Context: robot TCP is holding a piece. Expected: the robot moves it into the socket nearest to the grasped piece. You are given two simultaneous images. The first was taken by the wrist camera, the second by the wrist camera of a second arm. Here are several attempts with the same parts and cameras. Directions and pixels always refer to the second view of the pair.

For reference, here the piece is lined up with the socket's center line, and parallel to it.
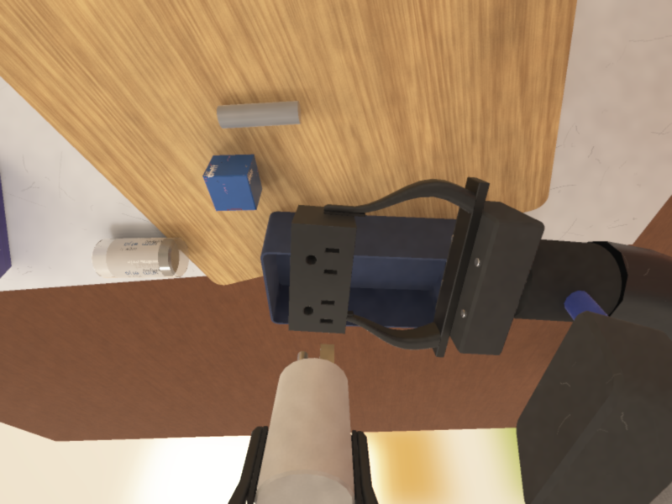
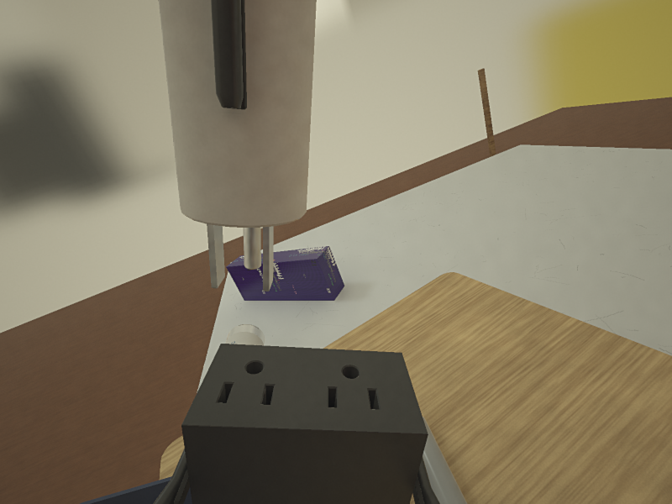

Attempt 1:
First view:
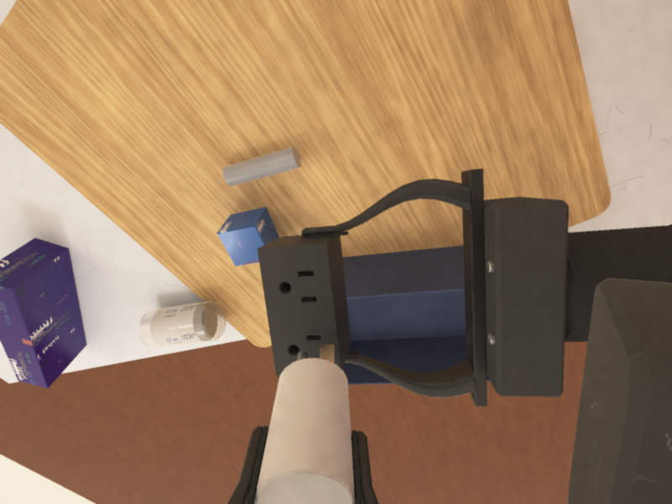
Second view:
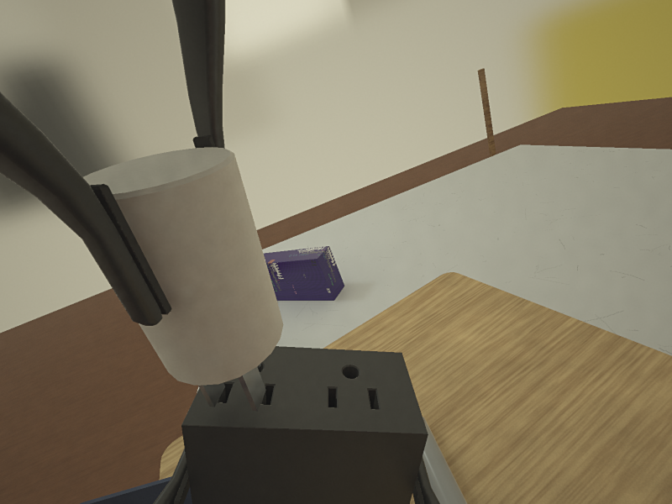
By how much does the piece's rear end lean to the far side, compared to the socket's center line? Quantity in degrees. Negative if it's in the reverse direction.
-5.8
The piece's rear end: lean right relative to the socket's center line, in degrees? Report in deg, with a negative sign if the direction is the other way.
-13.9
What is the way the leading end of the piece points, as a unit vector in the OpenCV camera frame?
[0.13, 0.85, 0.52]

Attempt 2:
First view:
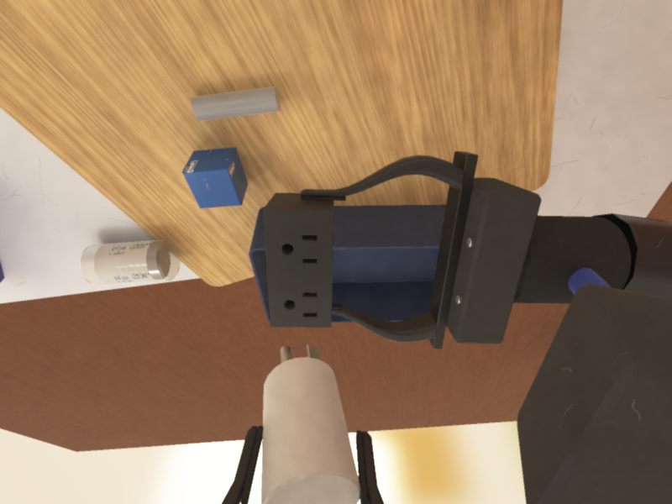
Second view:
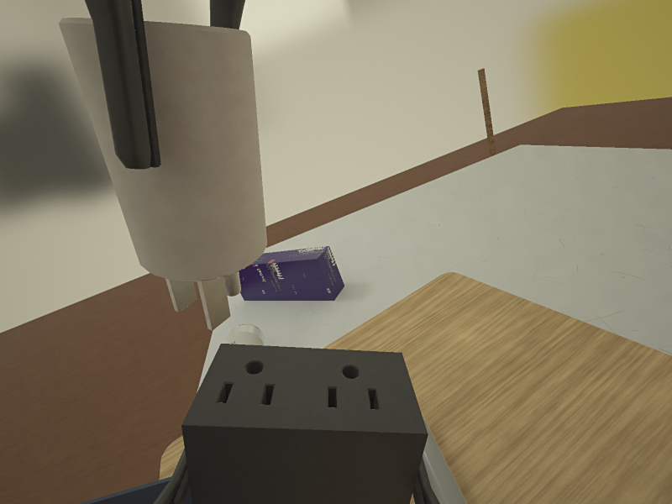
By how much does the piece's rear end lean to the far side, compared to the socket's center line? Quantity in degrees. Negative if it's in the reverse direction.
-8.8
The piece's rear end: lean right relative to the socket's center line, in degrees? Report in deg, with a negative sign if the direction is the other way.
-4.9
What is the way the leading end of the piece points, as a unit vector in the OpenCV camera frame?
[-0.05, 0.85, 0.53]

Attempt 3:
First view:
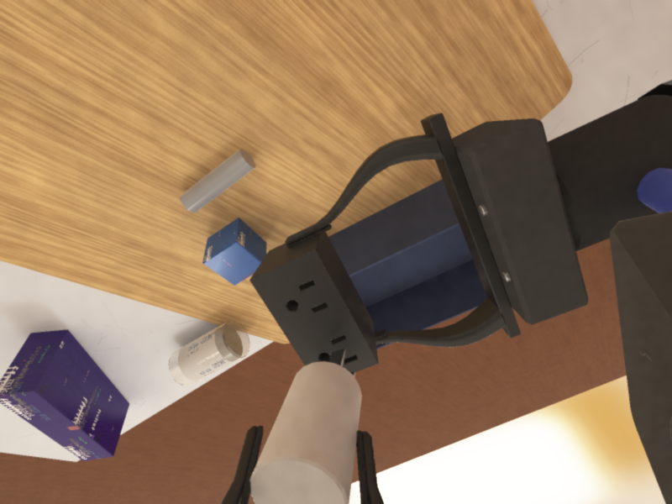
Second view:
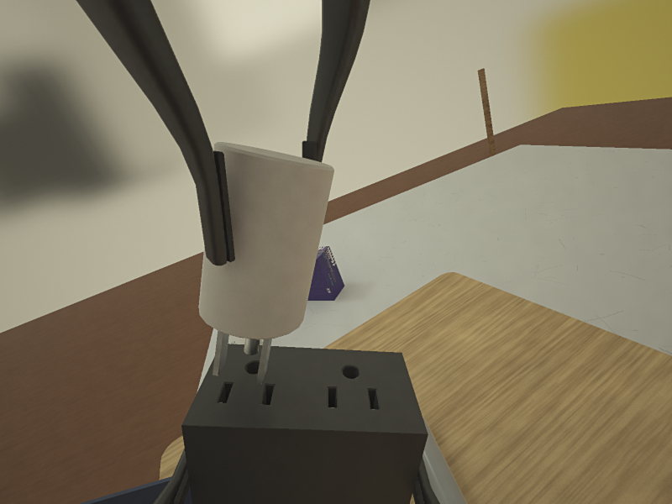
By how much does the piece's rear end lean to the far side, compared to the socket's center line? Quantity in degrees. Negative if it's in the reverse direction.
2.2
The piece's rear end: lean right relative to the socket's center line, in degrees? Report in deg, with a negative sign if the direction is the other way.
8.4
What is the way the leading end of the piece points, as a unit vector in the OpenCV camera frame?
[-0.21, 0.93, 0.30]

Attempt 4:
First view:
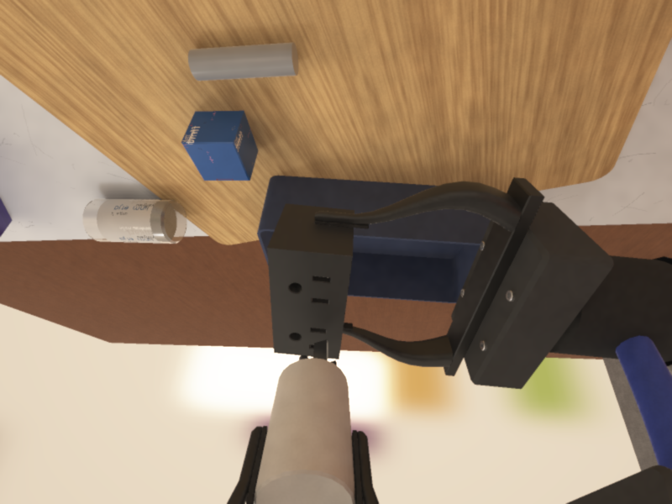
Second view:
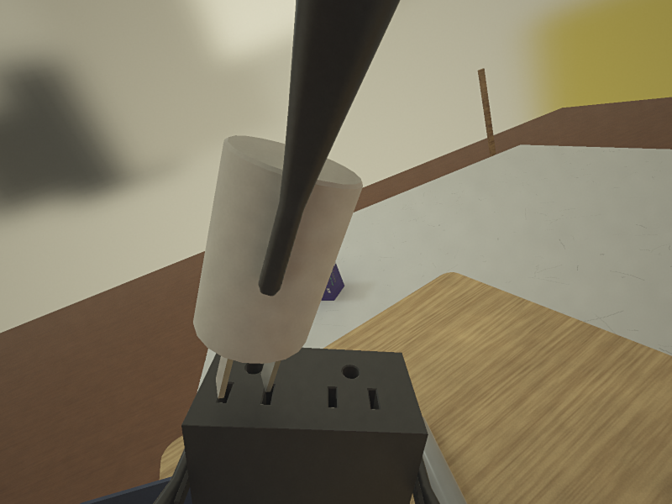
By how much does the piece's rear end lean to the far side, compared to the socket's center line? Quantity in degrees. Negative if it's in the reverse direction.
-6.7
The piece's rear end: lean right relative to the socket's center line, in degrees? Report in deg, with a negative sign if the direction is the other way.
12.1
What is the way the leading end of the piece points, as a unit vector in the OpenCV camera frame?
[-0.31, 0.86, 0.41]

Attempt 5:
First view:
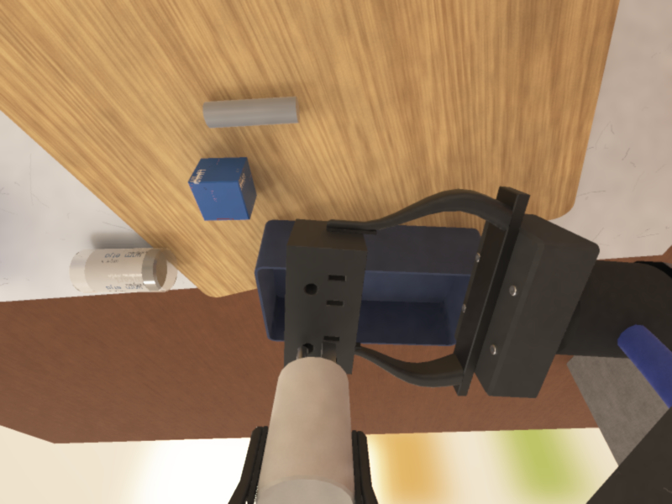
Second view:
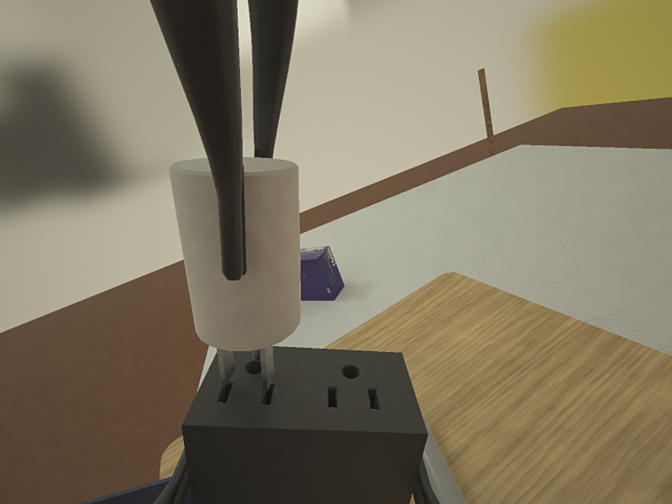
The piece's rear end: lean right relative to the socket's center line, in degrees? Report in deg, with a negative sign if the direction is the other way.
-3.0
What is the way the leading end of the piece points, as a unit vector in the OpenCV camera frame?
[-0.03, 0.92, 0.38]
